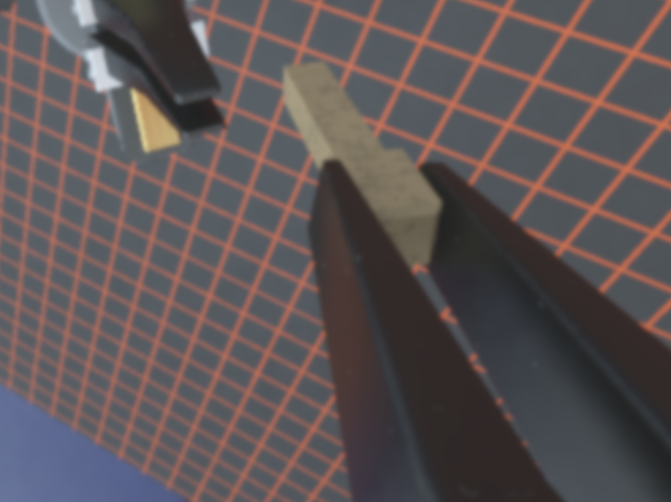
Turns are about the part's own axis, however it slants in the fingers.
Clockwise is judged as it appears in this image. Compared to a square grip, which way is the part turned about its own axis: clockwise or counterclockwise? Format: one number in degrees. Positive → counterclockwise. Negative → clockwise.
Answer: +9
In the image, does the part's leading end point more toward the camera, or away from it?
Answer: away
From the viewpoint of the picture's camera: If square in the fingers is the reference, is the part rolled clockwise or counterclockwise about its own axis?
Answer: counterclockwise
